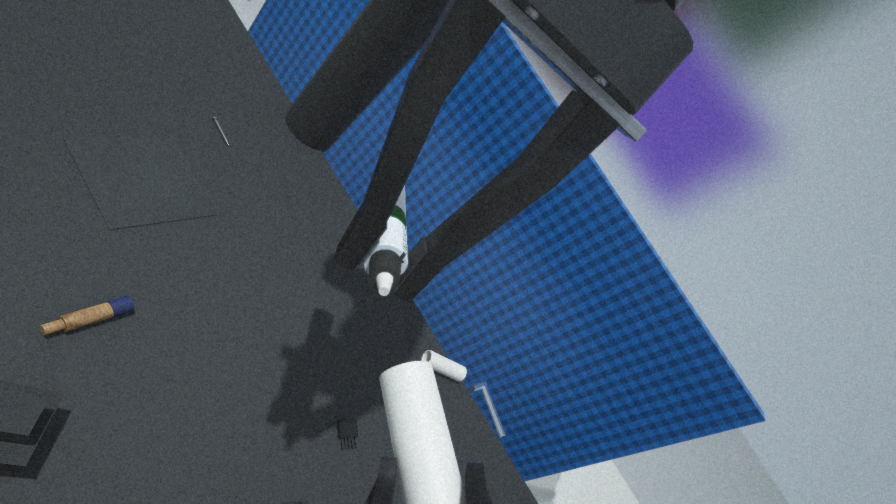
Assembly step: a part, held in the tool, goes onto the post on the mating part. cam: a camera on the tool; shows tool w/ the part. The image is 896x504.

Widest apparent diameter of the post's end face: 11 px
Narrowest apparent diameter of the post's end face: 9 px
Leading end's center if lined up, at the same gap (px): [381, 346]
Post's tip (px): [384, 291]
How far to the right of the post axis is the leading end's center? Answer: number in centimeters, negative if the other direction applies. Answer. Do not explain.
0.8
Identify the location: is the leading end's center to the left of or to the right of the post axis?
Right
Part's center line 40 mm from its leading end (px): [433, 495]
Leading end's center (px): [405, 371]
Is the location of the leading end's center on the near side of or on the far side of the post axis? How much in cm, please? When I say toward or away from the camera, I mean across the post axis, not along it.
Far side, 1.2 cm
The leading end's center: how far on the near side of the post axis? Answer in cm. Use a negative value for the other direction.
-1.2
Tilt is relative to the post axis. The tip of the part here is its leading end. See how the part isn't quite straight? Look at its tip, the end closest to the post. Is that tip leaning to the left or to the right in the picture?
Left
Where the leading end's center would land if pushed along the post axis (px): [404, 314]
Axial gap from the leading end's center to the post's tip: 3.2 cm
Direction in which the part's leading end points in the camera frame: [-0.26, -0.83, 0.50]
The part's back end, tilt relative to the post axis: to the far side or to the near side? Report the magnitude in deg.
Far side, 27°
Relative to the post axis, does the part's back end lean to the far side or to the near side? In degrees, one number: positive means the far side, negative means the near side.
27
